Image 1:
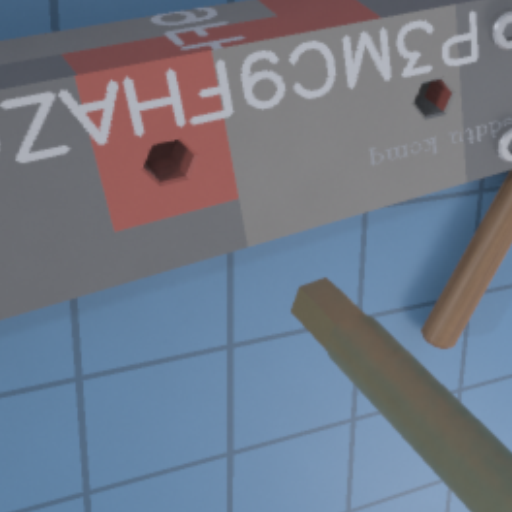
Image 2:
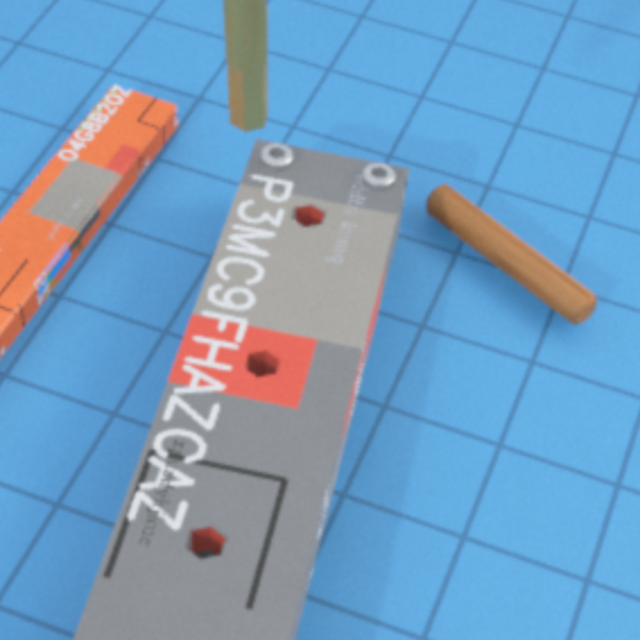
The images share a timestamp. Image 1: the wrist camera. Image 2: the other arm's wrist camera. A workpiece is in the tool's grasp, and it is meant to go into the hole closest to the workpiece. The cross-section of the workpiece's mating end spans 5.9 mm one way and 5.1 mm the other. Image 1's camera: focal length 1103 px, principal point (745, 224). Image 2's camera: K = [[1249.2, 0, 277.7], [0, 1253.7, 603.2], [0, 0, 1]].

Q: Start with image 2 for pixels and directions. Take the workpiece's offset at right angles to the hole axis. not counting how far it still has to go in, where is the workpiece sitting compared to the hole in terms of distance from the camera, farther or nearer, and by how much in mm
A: farther, 2 mm
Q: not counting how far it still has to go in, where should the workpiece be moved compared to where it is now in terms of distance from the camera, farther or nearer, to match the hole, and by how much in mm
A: nearer, 2 mm
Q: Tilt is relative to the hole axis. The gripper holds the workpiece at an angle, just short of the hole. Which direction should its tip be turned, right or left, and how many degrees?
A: Left, 4 degrees
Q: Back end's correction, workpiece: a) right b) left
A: a
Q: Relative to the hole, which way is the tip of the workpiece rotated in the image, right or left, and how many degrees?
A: Right, 4 degrees
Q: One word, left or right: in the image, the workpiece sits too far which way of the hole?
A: left
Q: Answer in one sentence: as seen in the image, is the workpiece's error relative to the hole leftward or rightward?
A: Its error is leftward.
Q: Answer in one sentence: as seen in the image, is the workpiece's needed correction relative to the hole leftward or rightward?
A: Its needed correction is rightward.
